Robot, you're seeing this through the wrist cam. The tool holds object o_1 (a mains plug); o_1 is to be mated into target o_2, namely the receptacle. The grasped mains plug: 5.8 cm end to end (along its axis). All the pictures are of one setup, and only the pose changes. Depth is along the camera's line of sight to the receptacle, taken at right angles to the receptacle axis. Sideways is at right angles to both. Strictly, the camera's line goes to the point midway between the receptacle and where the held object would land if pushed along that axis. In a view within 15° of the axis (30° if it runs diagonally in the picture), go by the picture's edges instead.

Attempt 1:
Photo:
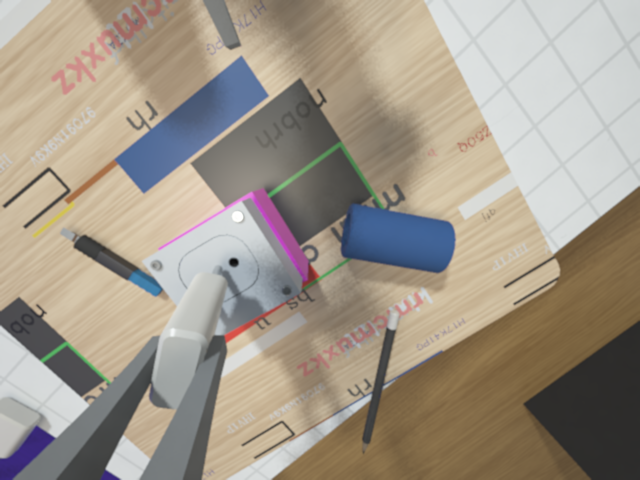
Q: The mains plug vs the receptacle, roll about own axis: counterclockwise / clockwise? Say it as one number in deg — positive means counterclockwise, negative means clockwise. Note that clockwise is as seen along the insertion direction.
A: 41
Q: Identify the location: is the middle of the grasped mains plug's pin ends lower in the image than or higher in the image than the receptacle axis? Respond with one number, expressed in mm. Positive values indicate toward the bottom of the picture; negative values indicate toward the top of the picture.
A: 6.1
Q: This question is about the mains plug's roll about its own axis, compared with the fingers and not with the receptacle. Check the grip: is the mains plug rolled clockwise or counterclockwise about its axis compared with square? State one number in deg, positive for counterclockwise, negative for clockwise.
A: -19
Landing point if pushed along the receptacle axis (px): (216, 281)
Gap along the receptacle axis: 3.1 mm

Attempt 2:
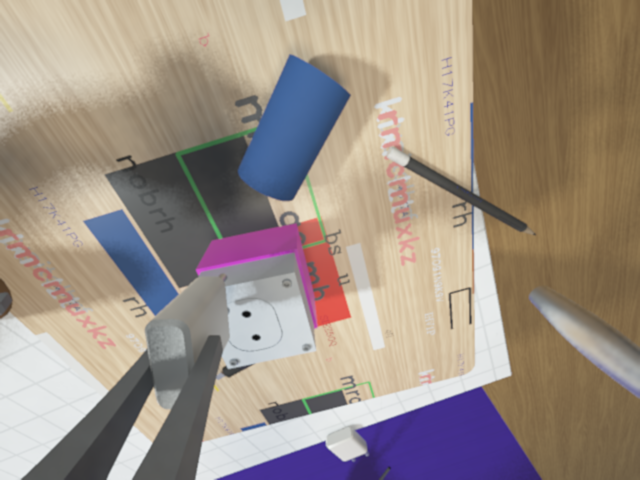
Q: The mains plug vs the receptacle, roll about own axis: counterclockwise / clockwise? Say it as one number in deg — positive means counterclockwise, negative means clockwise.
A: -11
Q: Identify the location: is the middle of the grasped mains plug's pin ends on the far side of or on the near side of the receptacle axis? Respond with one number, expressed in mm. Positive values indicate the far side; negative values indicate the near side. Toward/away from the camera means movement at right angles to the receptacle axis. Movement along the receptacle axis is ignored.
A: -22.3
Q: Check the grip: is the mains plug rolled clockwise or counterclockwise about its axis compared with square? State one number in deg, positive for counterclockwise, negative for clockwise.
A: 0
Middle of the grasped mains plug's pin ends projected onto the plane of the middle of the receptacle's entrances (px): (226, 290)
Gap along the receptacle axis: 2.8 mm

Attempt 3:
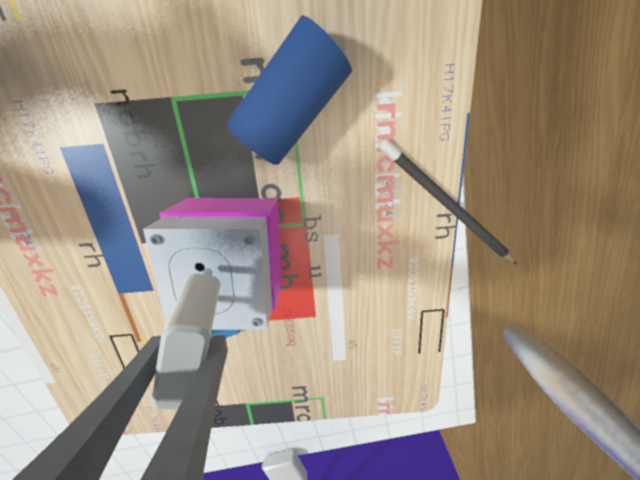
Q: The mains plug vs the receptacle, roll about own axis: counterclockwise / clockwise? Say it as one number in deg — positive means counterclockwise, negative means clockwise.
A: -16
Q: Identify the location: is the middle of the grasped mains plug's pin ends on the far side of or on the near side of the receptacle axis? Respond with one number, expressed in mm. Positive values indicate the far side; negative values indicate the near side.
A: -2.1
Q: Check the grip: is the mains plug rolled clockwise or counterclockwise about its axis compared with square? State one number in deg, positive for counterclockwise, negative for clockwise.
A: -16
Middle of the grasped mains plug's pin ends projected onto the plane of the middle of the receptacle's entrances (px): (208, 282)
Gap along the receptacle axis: 5.5 mm

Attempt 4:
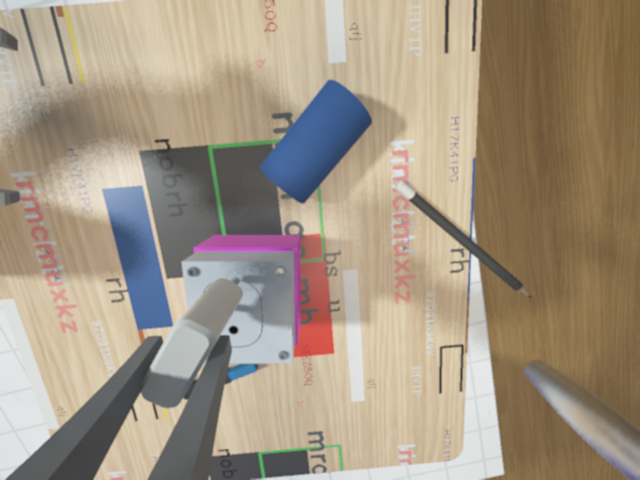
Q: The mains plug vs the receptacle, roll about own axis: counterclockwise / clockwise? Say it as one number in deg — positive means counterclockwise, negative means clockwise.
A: -31
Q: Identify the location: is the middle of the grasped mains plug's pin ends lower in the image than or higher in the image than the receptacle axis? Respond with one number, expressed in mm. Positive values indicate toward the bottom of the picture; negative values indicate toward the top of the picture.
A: -13.4
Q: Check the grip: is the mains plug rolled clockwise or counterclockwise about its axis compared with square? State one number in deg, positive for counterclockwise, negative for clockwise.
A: -31
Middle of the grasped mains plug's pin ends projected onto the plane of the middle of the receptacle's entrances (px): (229, 292)
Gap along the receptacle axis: 3.8 mm

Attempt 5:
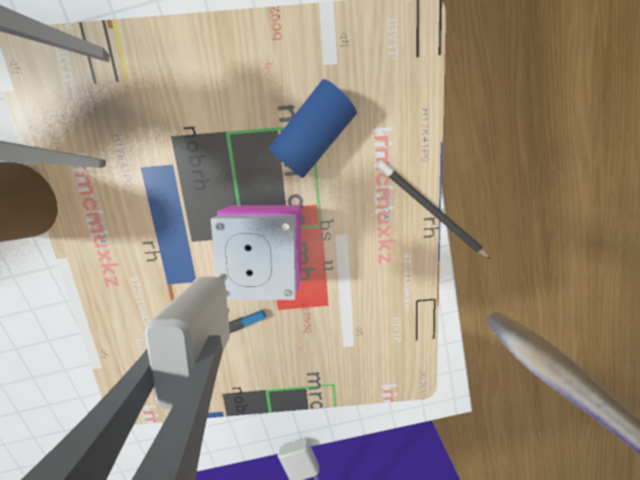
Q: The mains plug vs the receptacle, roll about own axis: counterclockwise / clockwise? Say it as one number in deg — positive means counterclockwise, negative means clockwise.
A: 0
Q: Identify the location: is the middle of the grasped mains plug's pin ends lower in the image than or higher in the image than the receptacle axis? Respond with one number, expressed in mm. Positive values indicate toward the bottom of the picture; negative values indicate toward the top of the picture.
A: 0.0
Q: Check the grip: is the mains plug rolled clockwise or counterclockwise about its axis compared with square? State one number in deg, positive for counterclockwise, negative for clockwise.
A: 0
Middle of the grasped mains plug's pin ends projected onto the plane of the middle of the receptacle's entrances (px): (248, 260)
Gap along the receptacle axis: 56.2 mm

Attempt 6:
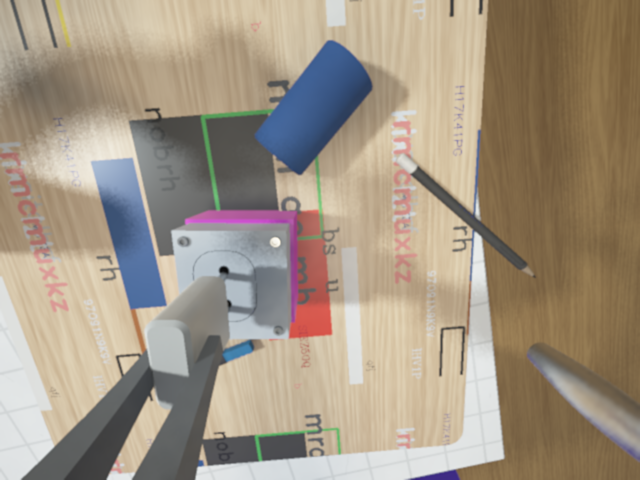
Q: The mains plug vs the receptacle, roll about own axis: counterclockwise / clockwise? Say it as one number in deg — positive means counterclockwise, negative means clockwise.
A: 0
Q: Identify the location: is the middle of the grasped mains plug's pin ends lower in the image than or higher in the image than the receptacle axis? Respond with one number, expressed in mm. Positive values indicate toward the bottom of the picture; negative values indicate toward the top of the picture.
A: 2.6
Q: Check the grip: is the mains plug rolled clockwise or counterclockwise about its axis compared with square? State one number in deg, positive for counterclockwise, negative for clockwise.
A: 0
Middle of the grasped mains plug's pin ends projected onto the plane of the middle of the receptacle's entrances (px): (225, 292)
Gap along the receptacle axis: 1.2 mm

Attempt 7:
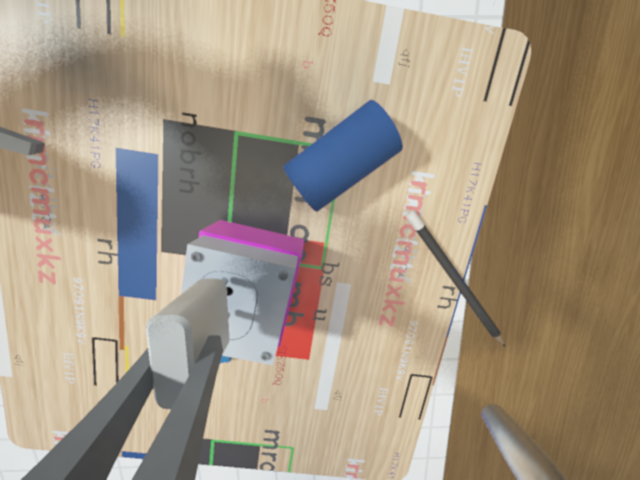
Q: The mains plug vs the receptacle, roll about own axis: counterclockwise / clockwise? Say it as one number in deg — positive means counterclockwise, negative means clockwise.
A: 13
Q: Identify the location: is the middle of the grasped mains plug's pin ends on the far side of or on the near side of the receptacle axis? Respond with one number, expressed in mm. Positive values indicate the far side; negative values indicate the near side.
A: -7.1
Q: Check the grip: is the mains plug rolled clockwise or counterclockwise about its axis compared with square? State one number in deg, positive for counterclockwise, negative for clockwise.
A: 0
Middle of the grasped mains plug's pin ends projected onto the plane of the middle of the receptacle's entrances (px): (227, 294)
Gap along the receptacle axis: 4.2 mm

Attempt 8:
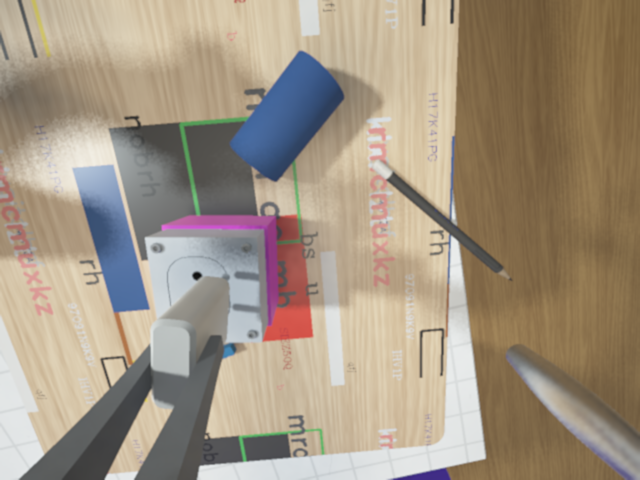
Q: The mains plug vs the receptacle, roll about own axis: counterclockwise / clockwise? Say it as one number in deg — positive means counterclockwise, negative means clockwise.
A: -7
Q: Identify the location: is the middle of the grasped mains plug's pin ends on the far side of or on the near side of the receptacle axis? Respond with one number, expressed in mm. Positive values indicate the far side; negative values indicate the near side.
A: -11.1
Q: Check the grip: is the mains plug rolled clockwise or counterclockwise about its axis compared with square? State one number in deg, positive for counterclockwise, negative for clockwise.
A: -7
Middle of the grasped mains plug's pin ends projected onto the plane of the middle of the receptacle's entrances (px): (227, 290)
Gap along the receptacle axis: 4.3 mm
